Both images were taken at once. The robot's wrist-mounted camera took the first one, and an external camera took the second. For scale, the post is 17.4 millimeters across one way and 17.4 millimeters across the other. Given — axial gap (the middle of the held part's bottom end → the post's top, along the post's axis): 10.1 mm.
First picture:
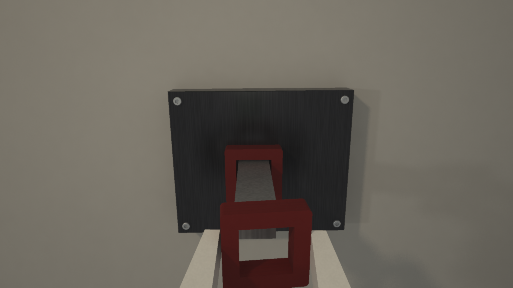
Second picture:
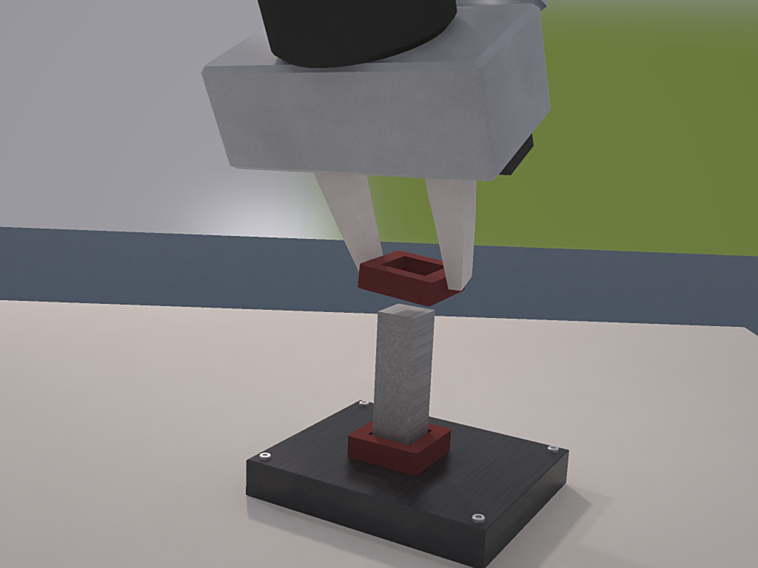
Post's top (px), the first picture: (255, 221)
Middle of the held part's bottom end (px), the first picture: (263, 237)
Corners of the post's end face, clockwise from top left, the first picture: (234, 202), (276, 202), (275, 238), (235, 239)
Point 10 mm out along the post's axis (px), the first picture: (256, 233)
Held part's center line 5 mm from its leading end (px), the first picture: (265, 245)
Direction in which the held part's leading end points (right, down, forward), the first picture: [-0.11, -0.29, 0.95]
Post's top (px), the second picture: (406, 310)
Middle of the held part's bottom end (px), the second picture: (411, 288)
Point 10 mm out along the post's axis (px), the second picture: (407, 287)
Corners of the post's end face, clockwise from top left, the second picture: (377, 311), (398, 303), (435, 310), (415, 318)
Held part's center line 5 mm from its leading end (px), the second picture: (413, 277)
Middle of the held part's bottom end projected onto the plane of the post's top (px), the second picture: (410, 312)
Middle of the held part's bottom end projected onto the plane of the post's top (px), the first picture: (262, 225)
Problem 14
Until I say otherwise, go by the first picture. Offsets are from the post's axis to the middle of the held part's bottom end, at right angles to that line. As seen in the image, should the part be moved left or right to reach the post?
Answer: Left
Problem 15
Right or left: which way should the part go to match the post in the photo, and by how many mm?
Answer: Left, 2.8 mm
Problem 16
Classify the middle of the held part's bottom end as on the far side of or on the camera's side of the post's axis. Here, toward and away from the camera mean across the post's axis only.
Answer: Far side
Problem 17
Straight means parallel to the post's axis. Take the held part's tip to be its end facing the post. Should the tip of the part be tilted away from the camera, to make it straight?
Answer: Yes
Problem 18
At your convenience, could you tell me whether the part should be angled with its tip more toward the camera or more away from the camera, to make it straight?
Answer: Away
